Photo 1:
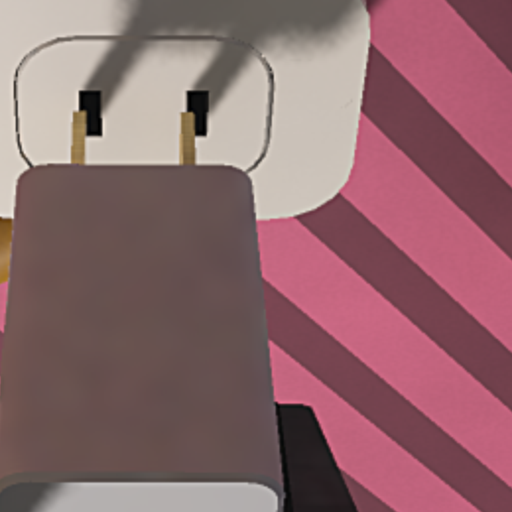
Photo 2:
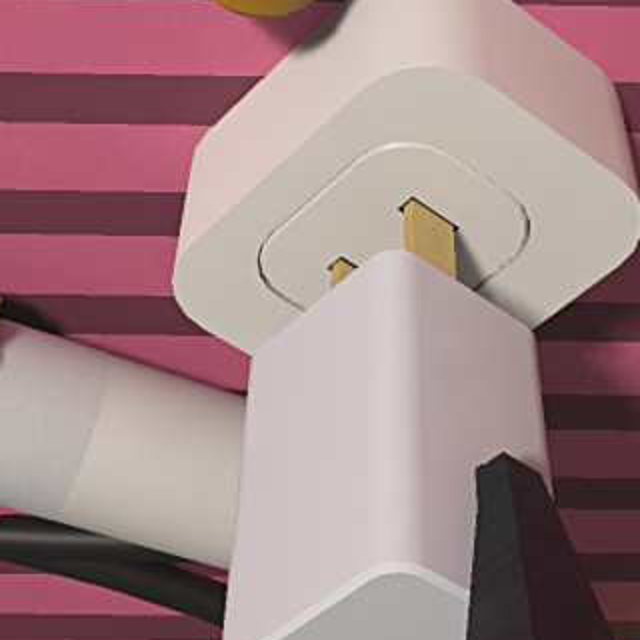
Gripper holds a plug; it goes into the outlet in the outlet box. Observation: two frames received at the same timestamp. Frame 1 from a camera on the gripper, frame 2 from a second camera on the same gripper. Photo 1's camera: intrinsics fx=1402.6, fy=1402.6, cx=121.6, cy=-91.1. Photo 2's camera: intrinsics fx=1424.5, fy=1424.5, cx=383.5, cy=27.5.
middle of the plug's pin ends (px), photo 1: (132, 128)
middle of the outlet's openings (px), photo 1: (143, 114)
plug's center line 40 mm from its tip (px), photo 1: (135, 423)
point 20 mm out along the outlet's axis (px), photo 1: (145, 243)
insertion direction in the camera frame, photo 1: [0.00, -0.58, 0.81]
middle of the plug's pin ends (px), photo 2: (391, 244)
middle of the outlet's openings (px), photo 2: (392, 248)
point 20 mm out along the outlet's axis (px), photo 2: (393, 380)
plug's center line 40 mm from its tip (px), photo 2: (392, 543)
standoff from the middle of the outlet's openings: 1.2 mm
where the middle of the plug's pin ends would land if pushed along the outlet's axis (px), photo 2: (391, 237)
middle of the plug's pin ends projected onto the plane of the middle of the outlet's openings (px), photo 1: (132, 121)
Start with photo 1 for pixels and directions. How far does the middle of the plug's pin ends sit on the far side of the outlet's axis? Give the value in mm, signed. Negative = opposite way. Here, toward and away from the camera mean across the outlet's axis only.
1.3
